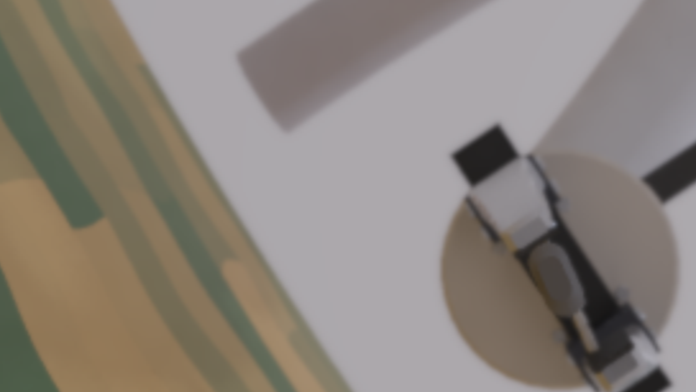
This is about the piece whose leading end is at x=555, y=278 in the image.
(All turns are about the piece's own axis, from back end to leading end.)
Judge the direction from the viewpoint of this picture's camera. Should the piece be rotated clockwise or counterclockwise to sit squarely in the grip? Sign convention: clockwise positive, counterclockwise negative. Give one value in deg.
-9.3
